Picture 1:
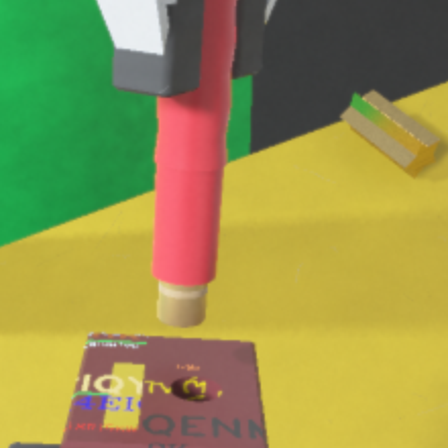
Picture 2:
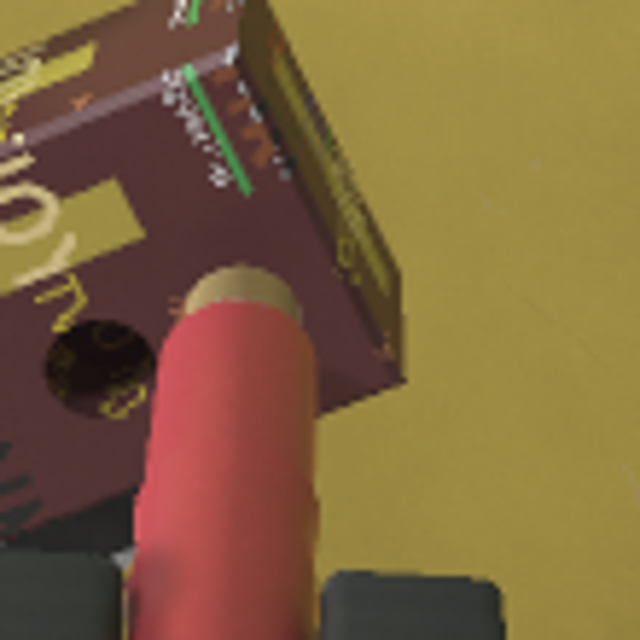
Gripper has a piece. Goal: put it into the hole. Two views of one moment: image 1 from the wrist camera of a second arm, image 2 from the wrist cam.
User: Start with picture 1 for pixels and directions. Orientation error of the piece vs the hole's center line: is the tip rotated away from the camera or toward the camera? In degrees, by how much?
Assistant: 0°
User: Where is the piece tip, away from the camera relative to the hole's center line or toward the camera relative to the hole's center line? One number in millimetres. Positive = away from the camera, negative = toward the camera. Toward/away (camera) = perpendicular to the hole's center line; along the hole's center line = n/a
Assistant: 11.0
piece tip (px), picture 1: (181, 318)
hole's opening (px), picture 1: (195, 389)
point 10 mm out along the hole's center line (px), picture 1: (200, 321)
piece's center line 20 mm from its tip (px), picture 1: (189, 183)
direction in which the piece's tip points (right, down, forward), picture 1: [-0.07, 0.93, 0.37]
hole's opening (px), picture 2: (100, 369)
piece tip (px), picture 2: (242, 314)
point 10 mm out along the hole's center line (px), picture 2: (87, 451)
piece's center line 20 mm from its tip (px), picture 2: (229, 490)
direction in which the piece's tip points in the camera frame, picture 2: [-0.02, -0.38, 0.93]
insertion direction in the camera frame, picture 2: [-0.02, -0.38, 0.93]
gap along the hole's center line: 5.5 mm
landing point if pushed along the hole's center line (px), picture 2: (245, 273)
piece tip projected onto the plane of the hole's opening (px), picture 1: (179, 352)
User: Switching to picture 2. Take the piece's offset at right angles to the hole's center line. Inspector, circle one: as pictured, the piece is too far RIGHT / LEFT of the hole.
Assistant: Right
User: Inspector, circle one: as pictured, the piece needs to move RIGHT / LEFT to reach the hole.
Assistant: Left
